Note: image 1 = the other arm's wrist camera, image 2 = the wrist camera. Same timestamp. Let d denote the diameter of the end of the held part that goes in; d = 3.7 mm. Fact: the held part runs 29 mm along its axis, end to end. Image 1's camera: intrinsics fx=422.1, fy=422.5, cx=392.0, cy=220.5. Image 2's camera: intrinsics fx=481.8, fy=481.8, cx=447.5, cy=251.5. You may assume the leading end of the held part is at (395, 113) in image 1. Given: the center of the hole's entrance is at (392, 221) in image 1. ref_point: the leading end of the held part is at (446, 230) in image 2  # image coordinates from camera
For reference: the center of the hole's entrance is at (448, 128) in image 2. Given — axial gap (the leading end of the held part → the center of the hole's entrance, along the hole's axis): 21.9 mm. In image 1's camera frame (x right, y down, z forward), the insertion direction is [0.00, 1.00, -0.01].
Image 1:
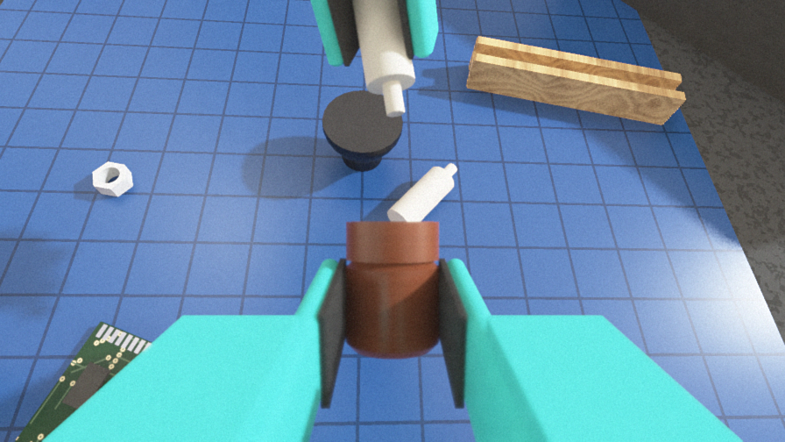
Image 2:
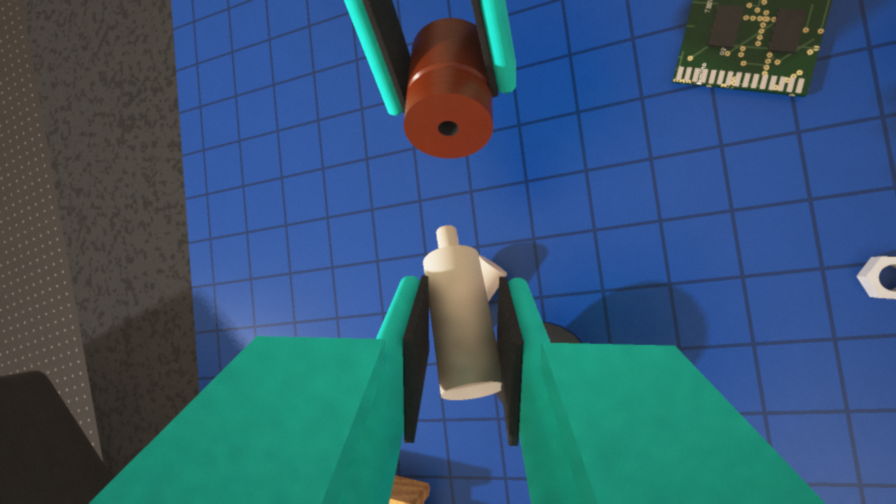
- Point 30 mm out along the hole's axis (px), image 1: (392, 66)
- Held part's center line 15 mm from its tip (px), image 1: (384, 43)
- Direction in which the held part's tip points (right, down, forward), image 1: [0.16, 0.98, -0.07]
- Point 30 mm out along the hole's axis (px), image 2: (442, 259)
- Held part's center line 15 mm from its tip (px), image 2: (458, 305)
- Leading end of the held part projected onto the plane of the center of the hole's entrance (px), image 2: (449, 141)
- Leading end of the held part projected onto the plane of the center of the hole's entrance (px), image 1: (395, 222)
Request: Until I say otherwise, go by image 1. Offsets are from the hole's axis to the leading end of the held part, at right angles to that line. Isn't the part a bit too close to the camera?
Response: No
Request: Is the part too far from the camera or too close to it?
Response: Too far from the camera, by 4 mm.
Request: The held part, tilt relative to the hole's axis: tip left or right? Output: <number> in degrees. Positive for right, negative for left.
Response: 9
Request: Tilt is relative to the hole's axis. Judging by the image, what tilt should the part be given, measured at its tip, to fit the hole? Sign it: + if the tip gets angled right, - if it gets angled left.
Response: -9°
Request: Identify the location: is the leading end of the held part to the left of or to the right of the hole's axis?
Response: Right
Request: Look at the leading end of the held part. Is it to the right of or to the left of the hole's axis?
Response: Right
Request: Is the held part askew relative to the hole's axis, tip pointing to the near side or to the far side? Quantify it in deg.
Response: Near side, 3°
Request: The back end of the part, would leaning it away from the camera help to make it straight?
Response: No
